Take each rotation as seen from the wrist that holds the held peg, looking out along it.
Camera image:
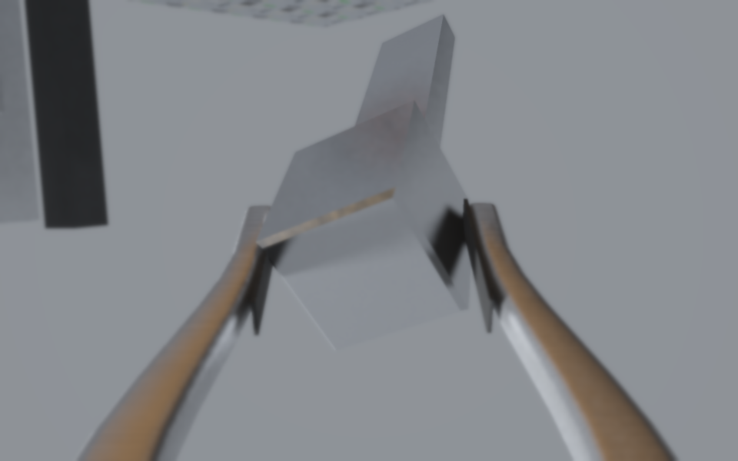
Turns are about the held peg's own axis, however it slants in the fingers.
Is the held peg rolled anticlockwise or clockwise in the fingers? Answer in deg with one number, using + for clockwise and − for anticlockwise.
-28
